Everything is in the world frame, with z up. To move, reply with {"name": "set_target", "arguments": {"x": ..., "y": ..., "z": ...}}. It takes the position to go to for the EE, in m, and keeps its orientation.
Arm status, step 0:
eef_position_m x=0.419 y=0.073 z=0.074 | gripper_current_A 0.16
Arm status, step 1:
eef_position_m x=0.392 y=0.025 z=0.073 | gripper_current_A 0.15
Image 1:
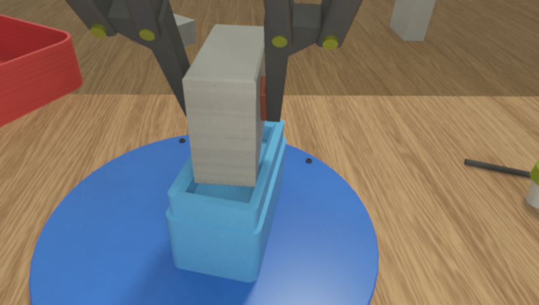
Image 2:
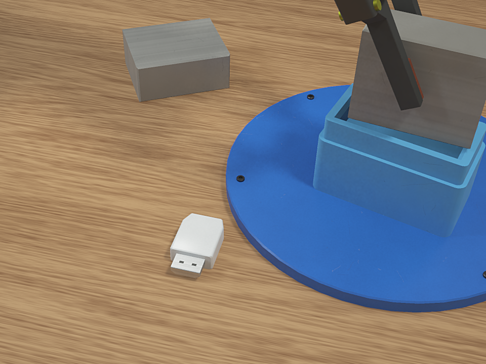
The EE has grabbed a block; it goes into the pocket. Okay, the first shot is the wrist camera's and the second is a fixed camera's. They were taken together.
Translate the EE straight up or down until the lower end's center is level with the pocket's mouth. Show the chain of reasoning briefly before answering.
Now at x=0.392 y=0.025 z=0.073
Move by x=0.000 y=0.000 z=-0.002
x: 0.392 + 0.000 = 0.392
y: 0.025 + 0.000 = 0.025
z: 0.073 - 0.002 = 0.071
Answer: {"name": "set_target", "arguments": {"x": 0.392, "y": 0.025, "z": 0.071}}
